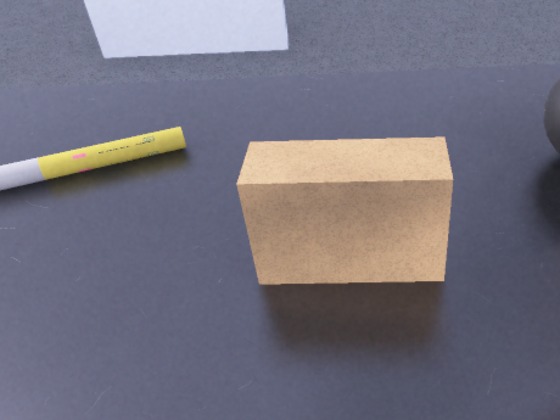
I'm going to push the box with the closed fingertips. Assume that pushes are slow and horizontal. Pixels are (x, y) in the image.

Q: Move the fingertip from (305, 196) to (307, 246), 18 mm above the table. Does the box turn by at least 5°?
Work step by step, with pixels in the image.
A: In the image, it goes mostly down.
The center of mass is at (349, 212). Projected to the push's height, it's at (350, 234).
The push's line passes left of the center of mass.
Pushing down, left of the center of mass, turns it counterclockwise.
Answer: Yes
